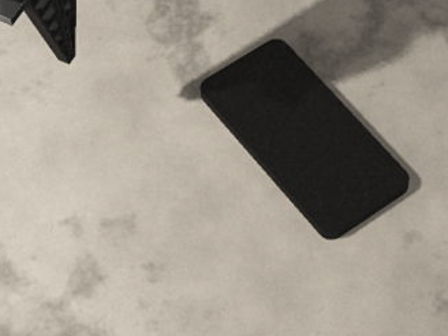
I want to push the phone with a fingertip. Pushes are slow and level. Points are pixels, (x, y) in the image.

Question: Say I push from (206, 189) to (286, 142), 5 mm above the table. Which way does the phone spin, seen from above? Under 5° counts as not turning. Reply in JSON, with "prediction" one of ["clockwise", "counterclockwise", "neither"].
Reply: {"prediction": "neither"}
